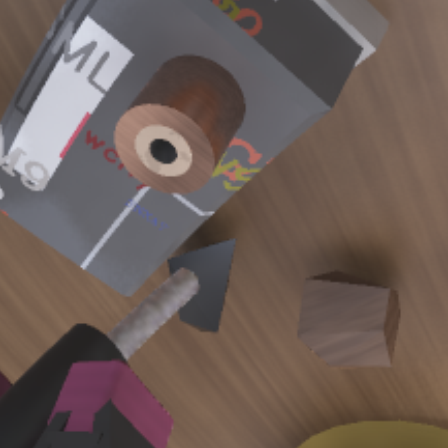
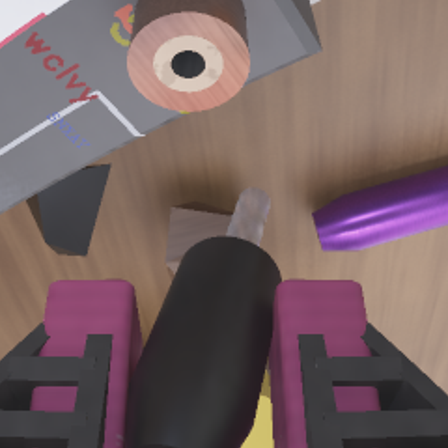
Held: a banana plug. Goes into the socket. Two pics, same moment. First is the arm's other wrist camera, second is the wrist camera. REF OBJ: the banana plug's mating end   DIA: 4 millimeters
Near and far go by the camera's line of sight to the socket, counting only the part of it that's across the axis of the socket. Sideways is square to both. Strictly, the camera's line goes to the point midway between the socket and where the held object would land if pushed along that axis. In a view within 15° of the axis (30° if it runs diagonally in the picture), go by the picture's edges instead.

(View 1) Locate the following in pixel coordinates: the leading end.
[190, 278]
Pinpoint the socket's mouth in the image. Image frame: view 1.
[163, 151]
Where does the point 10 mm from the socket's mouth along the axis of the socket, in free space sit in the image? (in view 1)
[133, 198]
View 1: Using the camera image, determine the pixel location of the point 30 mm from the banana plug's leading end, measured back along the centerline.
[35, 431]
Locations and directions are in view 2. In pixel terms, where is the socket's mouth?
[188, 64]
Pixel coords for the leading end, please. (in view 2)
[255, 199]
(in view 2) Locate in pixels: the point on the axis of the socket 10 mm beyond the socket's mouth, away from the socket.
[186, 108]
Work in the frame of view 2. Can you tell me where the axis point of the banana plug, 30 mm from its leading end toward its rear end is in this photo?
[205, 357]
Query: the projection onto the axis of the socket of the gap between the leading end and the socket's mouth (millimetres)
17 mm
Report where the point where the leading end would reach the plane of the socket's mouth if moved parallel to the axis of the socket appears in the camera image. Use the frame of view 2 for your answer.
[249, 114]
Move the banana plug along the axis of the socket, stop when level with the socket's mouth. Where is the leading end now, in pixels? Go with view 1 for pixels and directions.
[233, 189]
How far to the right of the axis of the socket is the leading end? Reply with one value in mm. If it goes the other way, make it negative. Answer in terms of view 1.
+12
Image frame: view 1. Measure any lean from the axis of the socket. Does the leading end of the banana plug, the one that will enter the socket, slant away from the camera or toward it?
away
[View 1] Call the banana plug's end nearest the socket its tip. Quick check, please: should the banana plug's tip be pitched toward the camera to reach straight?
Yes
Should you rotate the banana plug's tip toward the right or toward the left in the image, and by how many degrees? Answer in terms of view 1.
Toward the left, 20°
